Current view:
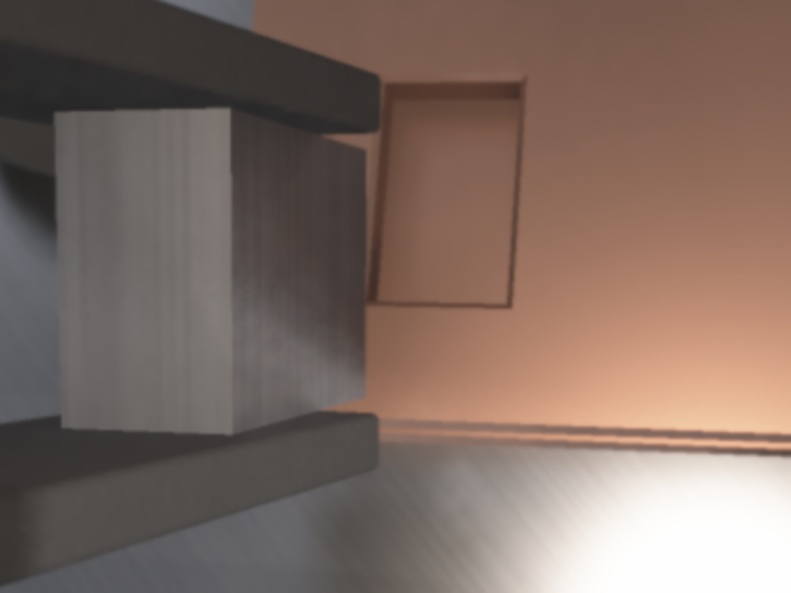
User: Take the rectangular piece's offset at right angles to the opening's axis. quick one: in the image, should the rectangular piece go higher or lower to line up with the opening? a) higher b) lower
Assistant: a
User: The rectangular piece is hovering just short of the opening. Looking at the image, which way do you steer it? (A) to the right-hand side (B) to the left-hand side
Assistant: A
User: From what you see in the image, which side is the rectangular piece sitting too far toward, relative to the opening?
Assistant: The left
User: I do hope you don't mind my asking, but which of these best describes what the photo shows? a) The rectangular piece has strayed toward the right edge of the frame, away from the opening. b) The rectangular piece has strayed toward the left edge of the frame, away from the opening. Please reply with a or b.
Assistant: b
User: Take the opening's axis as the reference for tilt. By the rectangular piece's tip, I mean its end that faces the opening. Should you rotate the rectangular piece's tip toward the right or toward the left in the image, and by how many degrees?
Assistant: Toward the left, 4.5°
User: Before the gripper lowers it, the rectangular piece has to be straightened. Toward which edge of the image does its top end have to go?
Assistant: Right
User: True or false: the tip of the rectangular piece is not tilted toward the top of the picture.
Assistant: False
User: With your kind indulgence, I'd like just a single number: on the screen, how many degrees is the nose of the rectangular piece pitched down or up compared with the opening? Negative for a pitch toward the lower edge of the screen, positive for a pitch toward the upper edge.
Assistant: +16.6°
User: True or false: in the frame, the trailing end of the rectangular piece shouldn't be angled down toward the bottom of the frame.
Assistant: True
